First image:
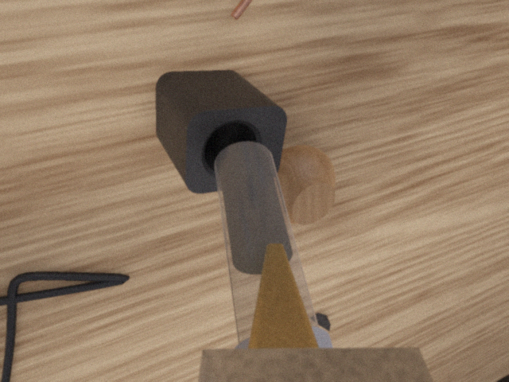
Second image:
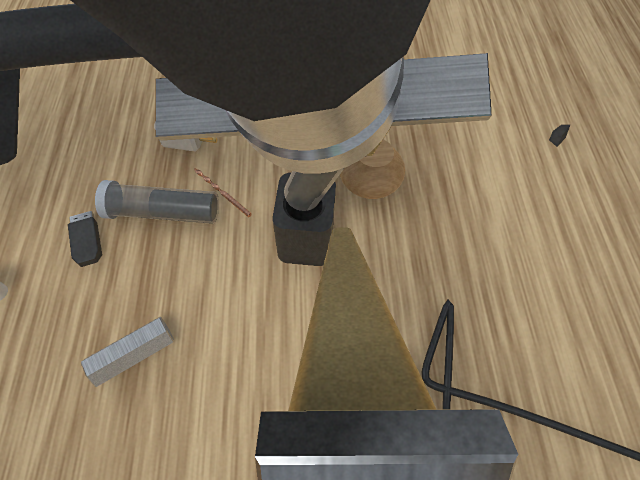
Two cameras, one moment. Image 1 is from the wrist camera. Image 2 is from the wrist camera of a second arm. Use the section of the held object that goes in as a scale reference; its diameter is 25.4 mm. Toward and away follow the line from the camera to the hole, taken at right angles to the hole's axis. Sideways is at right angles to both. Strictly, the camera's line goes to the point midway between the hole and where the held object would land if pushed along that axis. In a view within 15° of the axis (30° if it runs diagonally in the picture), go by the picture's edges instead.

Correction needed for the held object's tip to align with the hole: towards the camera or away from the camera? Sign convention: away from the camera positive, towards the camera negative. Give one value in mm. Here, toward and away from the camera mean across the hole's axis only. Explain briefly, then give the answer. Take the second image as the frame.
The second image: tip at (302, 193), hole at (304, 203)
The first image: tip at (243, 162), hole at (232, 151)
Let g be the gap along the axis, d the offset away from the second image's camera, and s the offset to the right in the second image
s ≈ -1.0 mm
In the second image it looks 6.9 mm out along the axis: 0.56 g + 0.83 d = 6.9
In the first image it looks 0.3 mm across the axis (right is positive): 0.85 d - 0.53 s = 0.3
Solving: g = 12.7 mm, d = -0.3 mm
Answer: +0.3
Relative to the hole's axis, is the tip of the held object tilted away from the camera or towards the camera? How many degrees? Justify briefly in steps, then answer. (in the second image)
Tip at (302, 193)
30 mm back along its center line: (312, 177)
If it were straight, that would be at (301, 165)
The difference has a component of 10.5 px towards the camera
At about 1.28 px/mm, that's 10.5 / 1.28 = 8.2 mm
Its rear end leans asin(8.2 / 30) = 16° that way, so its tip points away from the camera
Answer: away, 16 degrees
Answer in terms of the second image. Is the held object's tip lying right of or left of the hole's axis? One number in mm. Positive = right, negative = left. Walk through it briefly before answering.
Tip at (302, 193), hole at (304, 203)
Gap along the axis ≈ 12.5 mm
Pushed straight in, it lands at (302, 203)
Its miss has a component of 1.4 px left
Scale that way ≈ 1.43 px/mm
Offset = 1.4 / 1.43 = 1.0 mm
Answer: -1.0
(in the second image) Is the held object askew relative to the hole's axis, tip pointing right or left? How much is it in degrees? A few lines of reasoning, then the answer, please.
Tip at (302, 193)
30 mm back along its center line: (312, 177)
If it were straight, that would be at (301, 165)
The difference has a component of 10.3 px right
At about 1.62 px/mm, that's 10.3 / 1.62 = 6.4 mm
Its rear end leans asin(6.4 / 30) = 12° that way, so its tip points left
Answer: left, 12 degrees
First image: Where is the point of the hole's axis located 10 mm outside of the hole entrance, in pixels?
(241, 161)
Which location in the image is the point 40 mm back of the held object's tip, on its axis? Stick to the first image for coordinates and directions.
(258, 237)
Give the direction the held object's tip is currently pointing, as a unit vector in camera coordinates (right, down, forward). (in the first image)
[-0.16, -0.74, 0.66]
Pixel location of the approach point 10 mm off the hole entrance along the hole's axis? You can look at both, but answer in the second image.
(303, 195)
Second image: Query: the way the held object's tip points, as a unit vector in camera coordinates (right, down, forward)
[-0.23, 0.24, 0.94]
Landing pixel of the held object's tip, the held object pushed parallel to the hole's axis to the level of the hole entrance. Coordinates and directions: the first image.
(232, 149)
